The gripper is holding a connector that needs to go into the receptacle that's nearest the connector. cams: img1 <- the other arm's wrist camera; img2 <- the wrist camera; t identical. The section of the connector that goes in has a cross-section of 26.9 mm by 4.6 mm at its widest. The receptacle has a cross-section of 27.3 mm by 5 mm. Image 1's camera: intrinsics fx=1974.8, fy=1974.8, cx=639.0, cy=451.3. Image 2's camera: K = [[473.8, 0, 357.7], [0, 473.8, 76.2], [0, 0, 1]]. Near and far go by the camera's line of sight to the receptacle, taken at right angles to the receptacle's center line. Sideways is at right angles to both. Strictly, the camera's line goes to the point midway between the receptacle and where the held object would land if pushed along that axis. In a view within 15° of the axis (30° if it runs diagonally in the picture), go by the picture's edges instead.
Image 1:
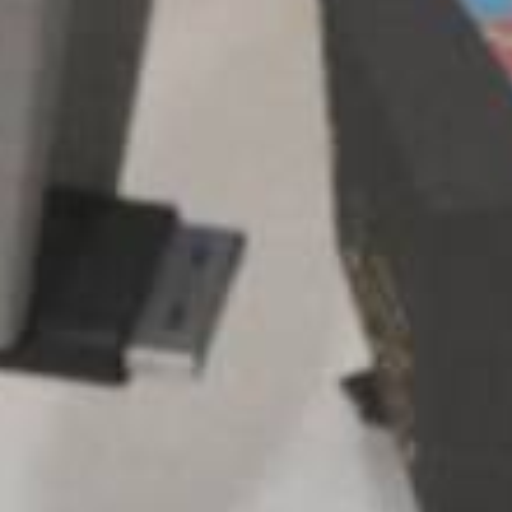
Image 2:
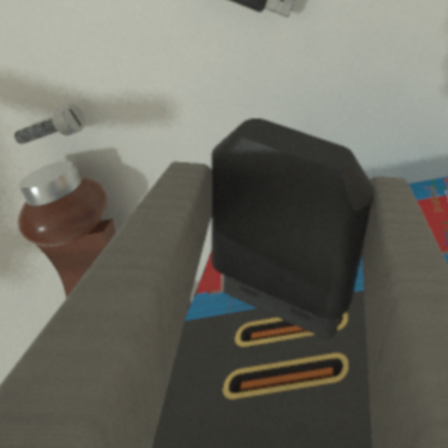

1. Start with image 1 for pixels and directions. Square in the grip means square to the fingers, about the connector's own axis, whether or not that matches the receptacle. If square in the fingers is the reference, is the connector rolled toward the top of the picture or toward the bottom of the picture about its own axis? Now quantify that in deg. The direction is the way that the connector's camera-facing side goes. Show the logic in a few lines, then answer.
Across its leading end, its midline runs from (195, 377) to (246, 236)
Square in the fingers, that would run from (194, 341) to (246, 270)
So it's rolled about 24° toward the bottom of the picture
Answer: 24 deg down
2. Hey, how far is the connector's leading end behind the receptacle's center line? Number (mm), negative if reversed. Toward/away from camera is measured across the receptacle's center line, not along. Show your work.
Image 1: leading end at (221, 304), receptacle at (390, 310)
Image 2: leading end at (278, 307), receptacle at (285, 375)
Let g be the gap along the axis, d the offset away from image 1's camera, and s the offset downward in image 1
s ≈ -2.9 mm
In image 1 it looks 22.1 mm out along the axis: 0.99 g + 0.1 d = 22.1
In image 2 it looks 3.0 mm across the axis (right is positive): 1.0 d - 0.01 s = 3.0
Solving: g = 22.0 mm, d = 3.0 mm
Answer: 3.0
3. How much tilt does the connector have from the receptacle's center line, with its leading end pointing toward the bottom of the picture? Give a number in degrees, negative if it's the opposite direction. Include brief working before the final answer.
Leading end at (221, 304)
20 mm back along its center line: (73, 283)
If it were straight, that would be at (66, 318)
The difference has a component of 35.0 px toward the top of the picture
At about 7.62 px/mm, that's 35.0 / 7.62 = 4.6 mm
Its rear end leans asin(4.6 / 20) = 13° that way, so its leading end points toward the bottom of the picture
Answer: 13
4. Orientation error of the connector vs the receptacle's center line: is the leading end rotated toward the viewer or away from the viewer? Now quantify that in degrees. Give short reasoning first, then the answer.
If it were straight, the connector would be seen about 89° from end-on
It's seen about 103° from end-on
Its rear end leans 103 - 89 = 14° away from the viewer, so its leading end points toward the viewer
Answer: 14 deg toward
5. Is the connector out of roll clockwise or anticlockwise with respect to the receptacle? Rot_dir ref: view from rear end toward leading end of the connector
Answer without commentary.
clockwise
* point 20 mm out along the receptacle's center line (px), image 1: (239, 324)
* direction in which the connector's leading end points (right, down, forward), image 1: [0.99, 0.14, -0.01]
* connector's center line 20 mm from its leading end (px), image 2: (284, 239)
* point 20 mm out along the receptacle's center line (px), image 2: (264, 311)
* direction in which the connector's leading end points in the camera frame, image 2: [-0.14, 0.88, 0.45]
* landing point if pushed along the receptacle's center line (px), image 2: (301, 378)
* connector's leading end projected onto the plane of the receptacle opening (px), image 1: (386, 289)
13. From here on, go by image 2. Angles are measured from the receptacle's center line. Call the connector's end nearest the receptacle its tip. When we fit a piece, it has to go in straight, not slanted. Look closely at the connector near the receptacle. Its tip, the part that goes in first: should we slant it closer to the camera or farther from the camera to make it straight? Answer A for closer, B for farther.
A
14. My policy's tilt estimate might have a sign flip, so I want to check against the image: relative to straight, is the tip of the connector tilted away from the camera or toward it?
The tip is tilted away from the camera.
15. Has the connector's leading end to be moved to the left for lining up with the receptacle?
yes
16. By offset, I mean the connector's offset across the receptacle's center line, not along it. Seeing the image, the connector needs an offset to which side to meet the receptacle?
The left
